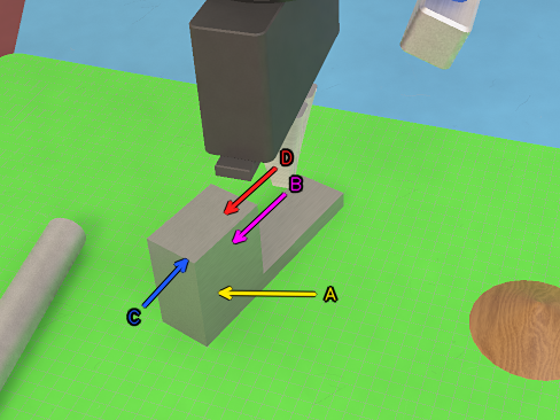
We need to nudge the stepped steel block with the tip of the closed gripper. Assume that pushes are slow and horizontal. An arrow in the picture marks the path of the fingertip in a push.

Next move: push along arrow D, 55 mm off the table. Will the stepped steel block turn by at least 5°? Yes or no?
No
